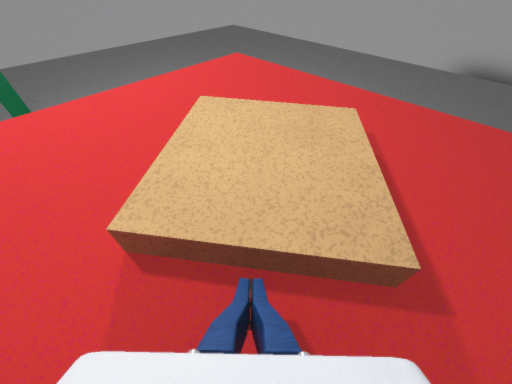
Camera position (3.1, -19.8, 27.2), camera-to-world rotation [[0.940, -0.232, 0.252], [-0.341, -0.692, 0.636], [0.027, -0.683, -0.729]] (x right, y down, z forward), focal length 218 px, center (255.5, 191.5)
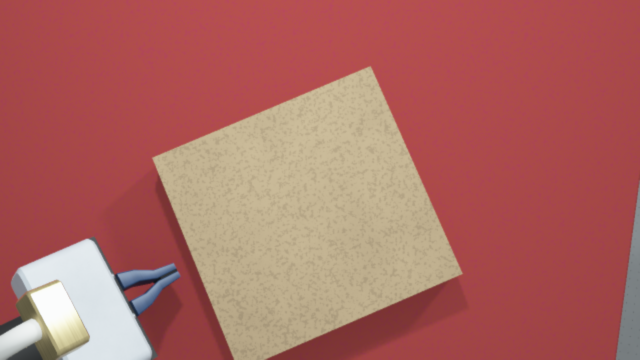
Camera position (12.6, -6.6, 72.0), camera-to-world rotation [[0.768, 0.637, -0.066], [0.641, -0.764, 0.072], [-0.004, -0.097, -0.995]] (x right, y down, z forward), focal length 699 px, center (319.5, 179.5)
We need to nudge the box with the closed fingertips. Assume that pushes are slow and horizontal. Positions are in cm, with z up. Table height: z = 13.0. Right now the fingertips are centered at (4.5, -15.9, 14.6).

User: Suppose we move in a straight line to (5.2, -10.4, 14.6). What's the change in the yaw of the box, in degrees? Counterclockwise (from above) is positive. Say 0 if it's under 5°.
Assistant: -7

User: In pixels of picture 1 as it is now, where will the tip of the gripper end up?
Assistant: (233, 214)

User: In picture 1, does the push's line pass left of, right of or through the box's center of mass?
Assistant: Left of it

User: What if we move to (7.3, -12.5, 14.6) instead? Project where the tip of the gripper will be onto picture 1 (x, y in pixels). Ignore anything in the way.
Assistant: (272, 229)

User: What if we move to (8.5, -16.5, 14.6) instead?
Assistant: (318, 279)

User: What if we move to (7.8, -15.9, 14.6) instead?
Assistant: (302, 274)

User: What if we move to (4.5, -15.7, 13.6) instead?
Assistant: (249, 296)
